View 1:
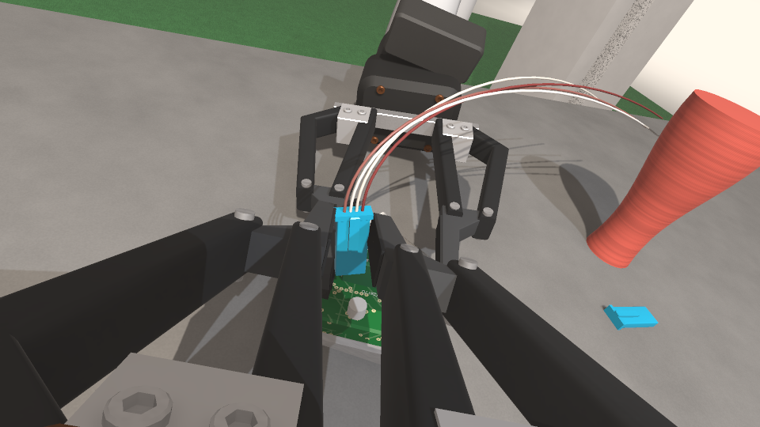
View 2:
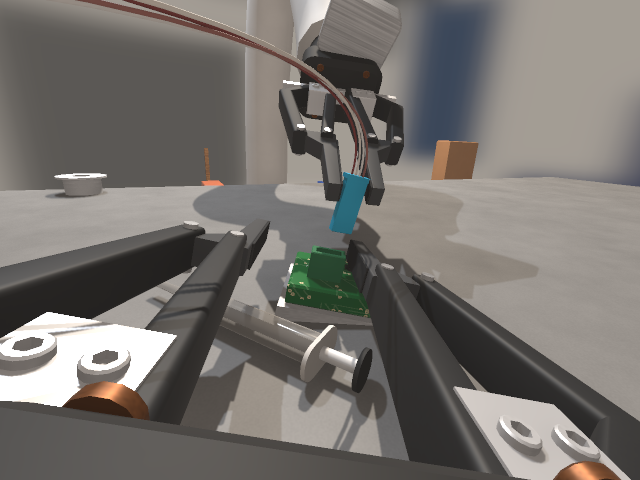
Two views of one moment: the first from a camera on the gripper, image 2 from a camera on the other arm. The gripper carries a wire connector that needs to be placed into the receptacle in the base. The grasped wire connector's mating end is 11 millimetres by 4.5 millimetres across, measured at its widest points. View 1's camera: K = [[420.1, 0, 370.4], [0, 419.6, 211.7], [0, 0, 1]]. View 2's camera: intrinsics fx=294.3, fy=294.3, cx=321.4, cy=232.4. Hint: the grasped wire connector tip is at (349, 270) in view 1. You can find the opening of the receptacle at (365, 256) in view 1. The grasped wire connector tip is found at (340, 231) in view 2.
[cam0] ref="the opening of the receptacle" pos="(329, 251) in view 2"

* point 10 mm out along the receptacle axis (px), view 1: (369, 238)
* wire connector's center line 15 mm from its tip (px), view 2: (349, 202)
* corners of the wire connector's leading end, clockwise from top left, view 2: (328, 228), (348, 231), (351, 234), (331, 231)
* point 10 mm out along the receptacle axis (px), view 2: (333, 230)
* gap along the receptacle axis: 5.7 mm
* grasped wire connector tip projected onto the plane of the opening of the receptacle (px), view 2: (337, 242)
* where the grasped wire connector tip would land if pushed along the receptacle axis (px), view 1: (347, 281)
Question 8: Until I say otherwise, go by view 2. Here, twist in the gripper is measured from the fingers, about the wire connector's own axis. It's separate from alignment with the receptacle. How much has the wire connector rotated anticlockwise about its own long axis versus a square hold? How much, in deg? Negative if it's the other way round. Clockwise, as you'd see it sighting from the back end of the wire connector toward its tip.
14.4
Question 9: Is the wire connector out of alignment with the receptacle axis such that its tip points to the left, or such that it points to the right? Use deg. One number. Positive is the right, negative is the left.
-4.8
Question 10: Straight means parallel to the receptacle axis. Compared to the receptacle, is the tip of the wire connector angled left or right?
Left.
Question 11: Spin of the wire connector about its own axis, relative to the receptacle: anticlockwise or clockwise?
anticlockwise
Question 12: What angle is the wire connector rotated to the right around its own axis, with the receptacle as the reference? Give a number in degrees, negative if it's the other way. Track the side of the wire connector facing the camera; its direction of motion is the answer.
20.4
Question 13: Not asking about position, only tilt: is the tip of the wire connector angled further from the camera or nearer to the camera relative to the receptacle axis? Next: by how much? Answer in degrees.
nearer, 1.1 degrees
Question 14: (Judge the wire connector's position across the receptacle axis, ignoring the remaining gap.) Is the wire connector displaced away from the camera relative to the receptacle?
Yes
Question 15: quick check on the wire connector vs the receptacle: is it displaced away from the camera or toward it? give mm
away from the camera, 15.4 mm
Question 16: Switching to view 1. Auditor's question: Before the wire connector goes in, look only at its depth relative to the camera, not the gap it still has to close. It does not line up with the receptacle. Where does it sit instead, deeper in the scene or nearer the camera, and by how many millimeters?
Nearer the camera, 14.9 mm
